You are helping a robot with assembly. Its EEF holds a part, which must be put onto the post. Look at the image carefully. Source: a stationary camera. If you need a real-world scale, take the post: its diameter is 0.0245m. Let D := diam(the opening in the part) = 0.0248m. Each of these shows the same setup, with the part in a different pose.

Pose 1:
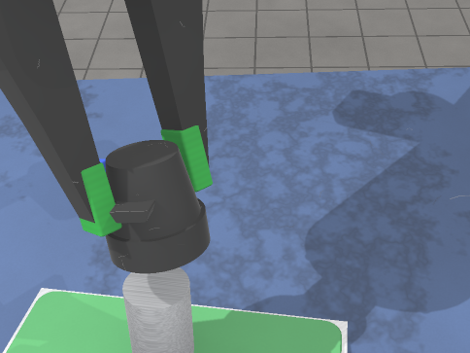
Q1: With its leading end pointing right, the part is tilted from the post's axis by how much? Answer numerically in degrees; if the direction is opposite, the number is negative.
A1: 5
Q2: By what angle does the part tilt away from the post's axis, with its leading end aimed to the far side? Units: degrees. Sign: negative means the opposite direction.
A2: -11
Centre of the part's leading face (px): (160, 245)

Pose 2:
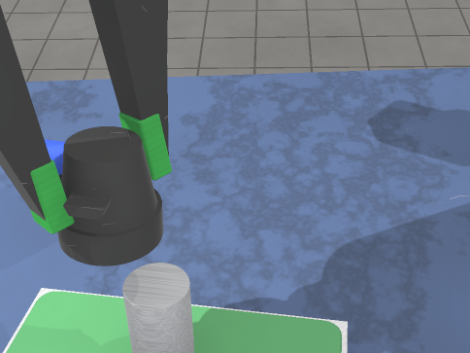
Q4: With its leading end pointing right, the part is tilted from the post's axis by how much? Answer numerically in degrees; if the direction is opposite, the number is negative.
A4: -3
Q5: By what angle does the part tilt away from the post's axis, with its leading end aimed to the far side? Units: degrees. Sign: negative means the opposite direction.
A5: -2
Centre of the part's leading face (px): (111, 233)

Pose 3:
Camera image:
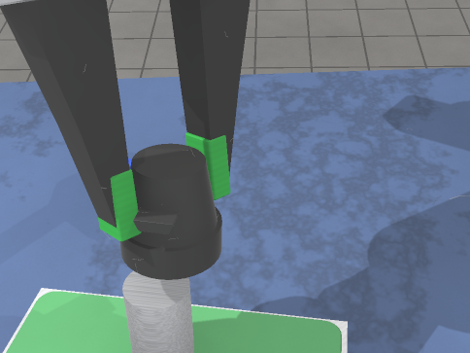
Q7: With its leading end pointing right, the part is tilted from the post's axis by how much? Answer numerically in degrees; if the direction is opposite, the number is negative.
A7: -3
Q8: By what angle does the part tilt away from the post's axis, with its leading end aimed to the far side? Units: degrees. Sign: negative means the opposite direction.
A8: -3
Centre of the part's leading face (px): (171, 248)

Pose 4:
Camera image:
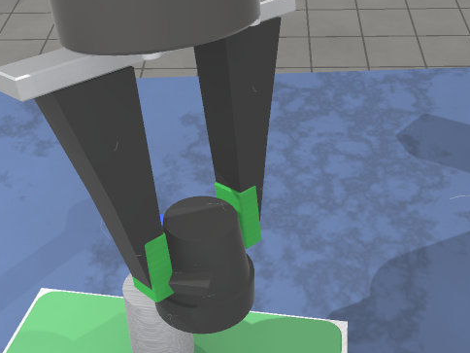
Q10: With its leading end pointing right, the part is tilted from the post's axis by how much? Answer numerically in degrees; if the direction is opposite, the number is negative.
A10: 0
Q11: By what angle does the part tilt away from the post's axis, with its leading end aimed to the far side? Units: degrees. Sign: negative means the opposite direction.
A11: 0
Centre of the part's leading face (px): (204, 296)

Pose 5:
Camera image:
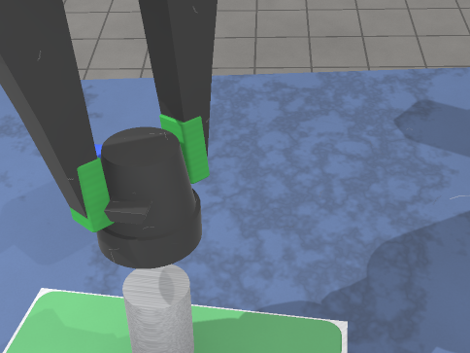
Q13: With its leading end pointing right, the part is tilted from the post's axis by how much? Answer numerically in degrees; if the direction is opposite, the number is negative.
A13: 0
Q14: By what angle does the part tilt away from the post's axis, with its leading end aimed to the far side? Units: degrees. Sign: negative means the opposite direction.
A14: 0
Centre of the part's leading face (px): (150, 234)

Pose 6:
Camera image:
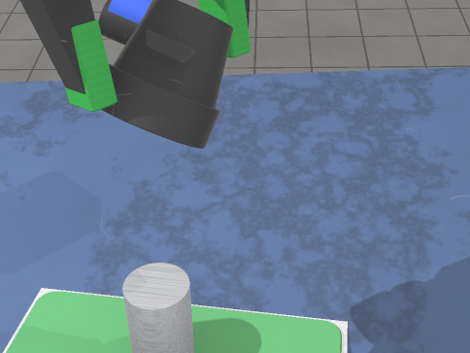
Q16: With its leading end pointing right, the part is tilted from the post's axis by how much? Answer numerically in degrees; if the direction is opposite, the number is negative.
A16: -28
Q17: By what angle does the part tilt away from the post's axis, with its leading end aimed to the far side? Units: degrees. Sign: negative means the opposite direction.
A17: -22
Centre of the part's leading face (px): (149, 125)

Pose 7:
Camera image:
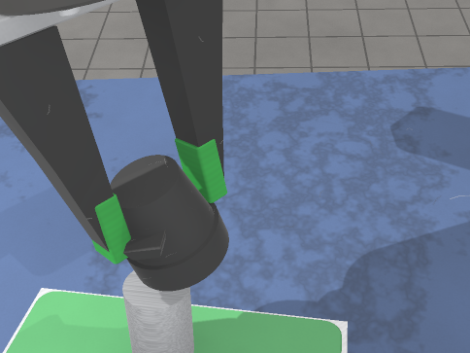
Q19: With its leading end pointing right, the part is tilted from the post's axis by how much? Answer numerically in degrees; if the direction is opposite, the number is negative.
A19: 18
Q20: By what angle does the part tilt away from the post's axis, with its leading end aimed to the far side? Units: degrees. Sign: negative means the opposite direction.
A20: 5
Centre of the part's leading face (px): (182, 250)

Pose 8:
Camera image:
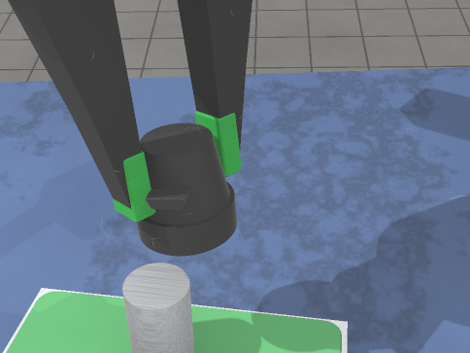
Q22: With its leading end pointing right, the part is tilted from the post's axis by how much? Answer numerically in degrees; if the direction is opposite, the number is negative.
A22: 3
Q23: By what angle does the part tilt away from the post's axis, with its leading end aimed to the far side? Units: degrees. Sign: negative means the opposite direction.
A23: -4
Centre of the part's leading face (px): (188, 226)
